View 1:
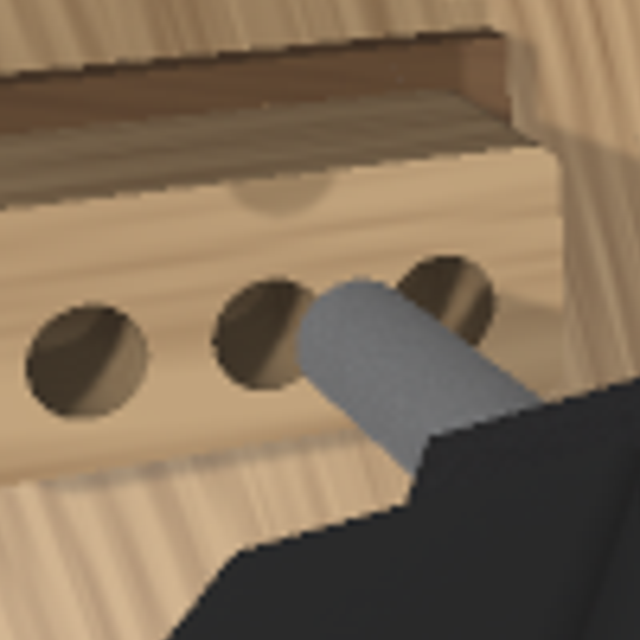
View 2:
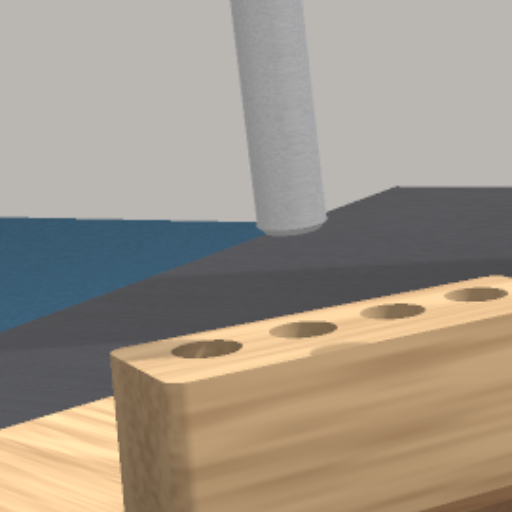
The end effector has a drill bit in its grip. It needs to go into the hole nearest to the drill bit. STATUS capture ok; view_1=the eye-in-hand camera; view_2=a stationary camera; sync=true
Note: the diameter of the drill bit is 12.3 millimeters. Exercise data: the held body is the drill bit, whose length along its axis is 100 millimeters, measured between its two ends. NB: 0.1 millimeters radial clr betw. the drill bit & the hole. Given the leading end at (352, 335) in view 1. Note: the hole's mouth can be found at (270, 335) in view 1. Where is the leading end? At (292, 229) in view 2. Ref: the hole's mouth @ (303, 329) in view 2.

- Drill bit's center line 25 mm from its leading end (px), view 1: (444, 411)
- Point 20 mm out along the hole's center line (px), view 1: (321, 394)
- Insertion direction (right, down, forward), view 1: [-0.44, -0.17, 0.88]
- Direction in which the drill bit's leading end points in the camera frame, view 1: [-0.49, -0.15, 0.86]
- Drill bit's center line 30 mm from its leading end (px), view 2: (273, 59)
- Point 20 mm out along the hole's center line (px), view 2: (295, 220)
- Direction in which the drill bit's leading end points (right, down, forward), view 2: [0.11, 0.98, 0.17]
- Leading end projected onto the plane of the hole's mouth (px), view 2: (300, 338)
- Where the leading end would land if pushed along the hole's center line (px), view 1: (300, 281)

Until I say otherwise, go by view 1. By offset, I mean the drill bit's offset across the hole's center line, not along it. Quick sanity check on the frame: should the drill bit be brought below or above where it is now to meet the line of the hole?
Below

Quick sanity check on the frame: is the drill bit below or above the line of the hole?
Above

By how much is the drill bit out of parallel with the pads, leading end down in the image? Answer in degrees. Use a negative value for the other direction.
-1

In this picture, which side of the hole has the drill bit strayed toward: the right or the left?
It has strayed toward the right.

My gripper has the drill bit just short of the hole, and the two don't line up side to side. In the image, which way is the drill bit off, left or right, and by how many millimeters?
Right, 3.4 mm

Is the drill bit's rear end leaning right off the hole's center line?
Yes

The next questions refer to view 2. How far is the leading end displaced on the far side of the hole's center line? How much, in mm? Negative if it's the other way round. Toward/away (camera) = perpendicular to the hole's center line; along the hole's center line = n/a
-6.5

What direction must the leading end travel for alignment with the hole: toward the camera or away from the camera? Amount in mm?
Away, 6.5 mm
